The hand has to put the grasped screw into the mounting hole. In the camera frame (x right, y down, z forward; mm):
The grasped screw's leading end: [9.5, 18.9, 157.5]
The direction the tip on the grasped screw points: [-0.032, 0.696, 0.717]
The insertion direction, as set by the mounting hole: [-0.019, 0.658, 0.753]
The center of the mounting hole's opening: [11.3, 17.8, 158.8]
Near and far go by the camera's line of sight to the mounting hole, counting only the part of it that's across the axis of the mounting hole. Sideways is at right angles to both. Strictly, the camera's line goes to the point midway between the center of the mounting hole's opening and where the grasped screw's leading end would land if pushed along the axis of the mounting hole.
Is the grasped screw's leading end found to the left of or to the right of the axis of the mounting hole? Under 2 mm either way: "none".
none

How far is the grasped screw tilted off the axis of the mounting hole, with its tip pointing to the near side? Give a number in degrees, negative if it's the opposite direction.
3

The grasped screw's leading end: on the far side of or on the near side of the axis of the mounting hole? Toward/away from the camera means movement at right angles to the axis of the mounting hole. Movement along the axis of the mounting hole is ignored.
Near side
